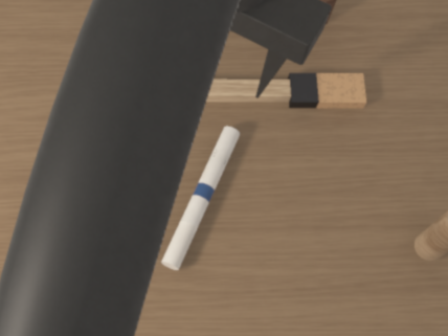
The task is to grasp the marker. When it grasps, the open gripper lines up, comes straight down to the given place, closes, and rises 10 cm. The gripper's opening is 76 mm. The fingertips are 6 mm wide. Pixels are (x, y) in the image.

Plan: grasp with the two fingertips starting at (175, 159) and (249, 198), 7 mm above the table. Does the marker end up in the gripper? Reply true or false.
true
